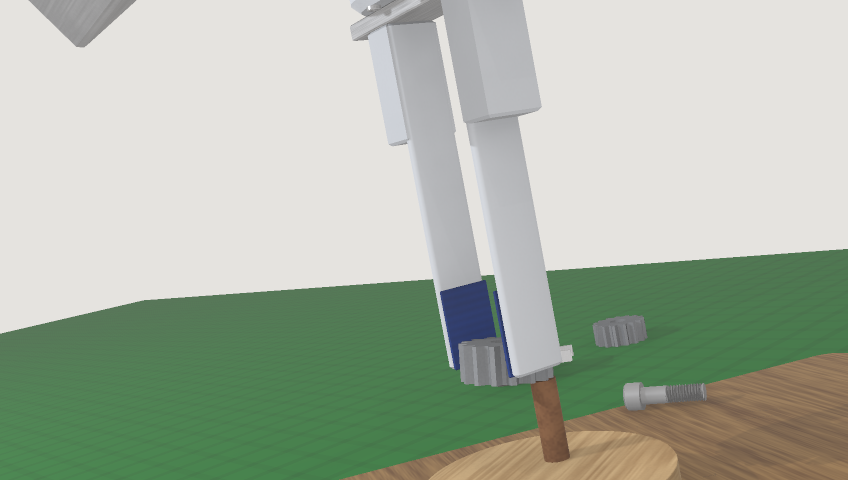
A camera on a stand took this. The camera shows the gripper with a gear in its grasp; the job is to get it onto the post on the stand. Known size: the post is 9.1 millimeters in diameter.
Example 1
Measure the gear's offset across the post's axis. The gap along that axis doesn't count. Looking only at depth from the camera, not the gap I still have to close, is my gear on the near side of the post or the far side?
It's on the near side.
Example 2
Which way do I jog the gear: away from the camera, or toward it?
away
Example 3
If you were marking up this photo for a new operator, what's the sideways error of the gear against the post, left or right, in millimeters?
Left, 12.1 mm
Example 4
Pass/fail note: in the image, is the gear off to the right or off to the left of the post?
Off to the left
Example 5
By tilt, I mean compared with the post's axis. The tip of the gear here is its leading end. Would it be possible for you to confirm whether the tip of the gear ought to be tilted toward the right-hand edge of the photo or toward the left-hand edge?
It ought to be tilted toward the right-hand edge.
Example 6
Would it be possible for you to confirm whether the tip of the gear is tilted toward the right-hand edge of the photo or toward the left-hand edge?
It is tilted toward the left-hand edge.
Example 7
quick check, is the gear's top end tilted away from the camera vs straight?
yes
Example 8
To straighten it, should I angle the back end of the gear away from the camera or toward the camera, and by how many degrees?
Toward the camera, 4 degrees
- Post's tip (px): [542, 378]
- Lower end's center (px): [507, 378]
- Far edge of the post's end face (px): [541, 375]
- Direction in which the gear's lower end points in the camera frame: [0.07, 1.00, -0.01]
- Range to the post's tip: 32.3 cm
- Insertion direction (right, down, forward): [0.19, 0.98, 0.05]
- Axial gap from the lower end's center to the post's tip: 0.32 cm
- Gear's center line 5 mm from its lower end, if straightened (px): [504, 364]
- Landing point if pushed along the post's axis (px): [508, 387]
